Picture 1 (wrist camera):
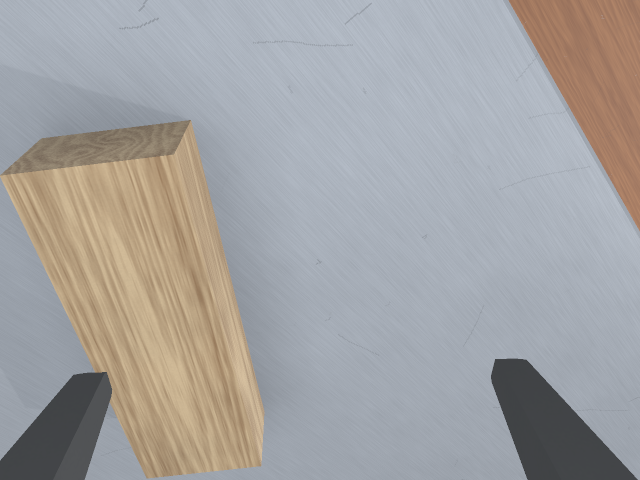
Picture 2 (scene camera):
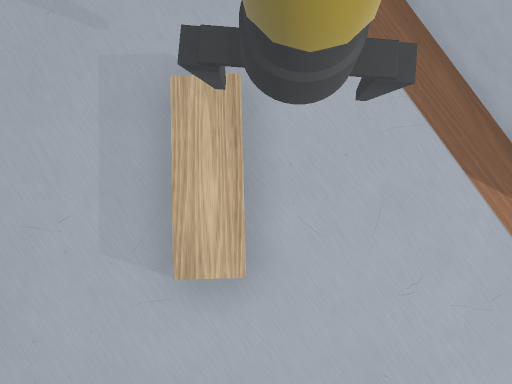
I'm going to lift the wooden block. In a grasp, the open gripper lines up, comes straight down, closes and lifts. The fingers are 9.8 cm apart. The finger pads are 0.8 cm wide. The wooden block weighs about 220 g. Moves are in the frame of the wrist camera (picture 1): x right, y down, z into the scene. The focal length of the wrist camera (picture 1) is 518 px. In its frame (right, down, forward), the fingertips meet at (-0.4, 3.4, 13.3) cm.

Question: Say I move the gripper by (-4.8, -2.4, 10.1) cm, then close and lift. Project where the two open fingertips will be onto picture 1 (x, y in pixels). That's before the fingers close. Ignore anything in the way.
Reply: (93, 266) and (312, 260)

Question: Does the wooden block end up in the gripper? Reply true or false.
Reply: false
